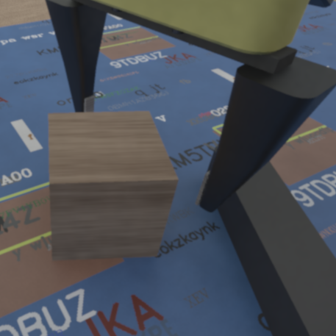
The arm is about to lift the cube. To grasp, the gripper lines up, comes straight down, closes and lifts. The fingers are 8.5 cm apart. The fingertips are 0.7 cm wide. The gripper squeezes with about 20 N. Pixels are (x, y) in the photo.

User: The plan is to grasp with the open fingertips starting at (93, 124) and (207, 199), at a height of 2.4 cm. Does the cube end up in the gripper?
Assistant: No
